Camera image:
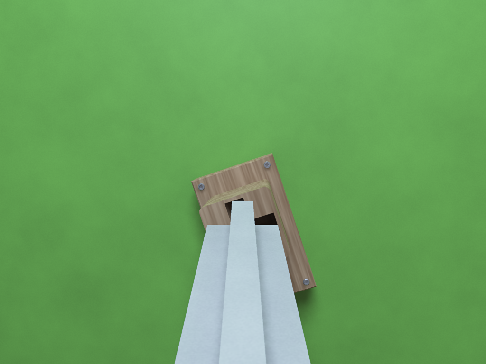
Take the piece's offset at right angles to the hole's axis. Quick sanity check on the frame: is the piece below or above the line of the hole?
Above
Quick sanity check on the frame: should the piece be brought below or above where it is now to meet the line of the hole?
Below
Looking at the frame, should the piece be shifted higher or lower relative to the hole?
Lower
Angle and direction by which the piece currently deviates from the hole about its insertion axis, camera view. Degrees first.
19° clockwise
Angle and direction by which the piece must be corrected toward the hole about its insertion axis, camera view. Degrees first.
19° counterclockwise
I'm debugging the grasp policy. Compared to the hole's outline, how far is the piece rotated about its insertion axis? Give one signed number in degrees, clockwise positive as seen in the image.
19°
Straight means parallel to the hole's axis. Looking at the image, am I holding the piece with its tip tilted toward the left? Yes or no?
Yes
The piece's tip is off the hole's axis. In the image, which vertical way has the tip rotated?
Up
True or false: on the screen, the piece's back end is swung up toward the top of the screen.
False
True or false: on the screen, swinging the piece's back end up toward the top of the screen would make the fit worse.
False
